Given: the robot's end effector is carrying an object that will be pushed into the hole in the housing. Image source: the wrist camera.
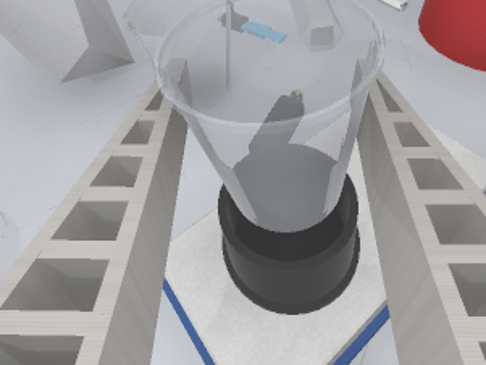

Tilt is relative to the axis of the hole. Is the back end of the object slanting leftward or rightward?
It slants leftward.
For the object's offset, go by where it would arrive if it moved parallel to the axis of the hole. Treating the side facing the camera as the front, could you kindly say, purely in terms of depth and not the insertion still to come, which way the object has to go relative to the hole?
Toward the front
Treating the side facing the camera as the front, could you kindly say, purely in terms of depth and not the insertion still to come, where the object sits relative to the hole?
Behind it
